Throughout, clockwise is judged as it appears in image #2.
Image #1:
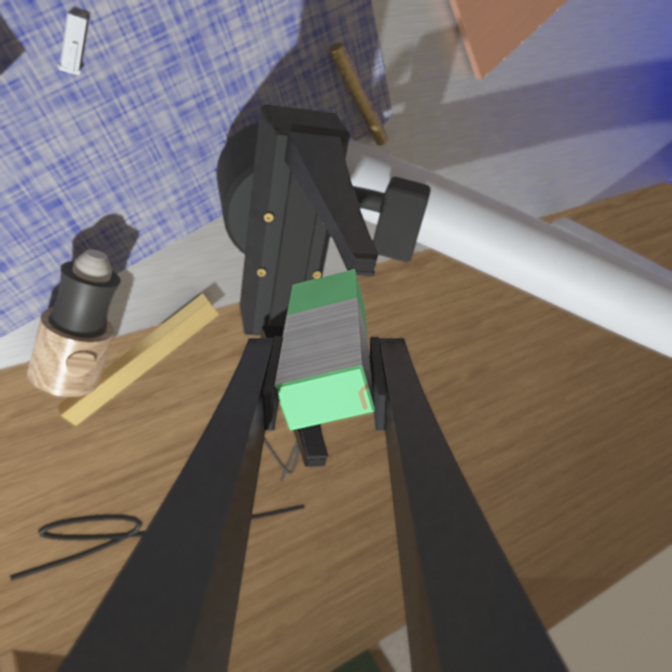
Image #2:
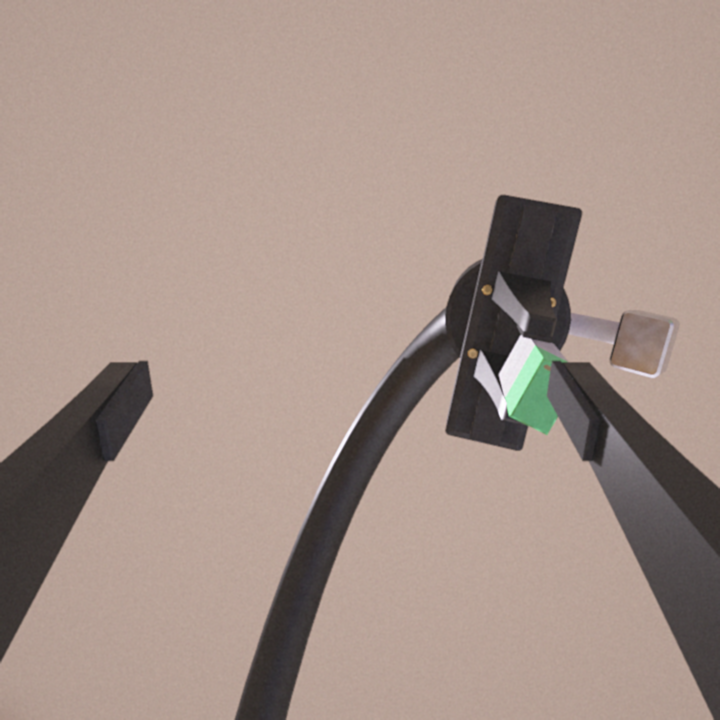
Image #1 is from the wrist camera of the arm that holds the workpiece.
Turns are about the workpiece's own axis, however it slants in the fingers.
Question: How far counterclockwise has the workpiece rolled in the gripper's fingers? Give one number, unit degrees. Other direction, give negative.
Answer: -15.3

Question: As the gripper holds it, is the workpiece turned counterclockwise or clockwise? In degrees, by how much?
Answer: clockwise, 15.3°
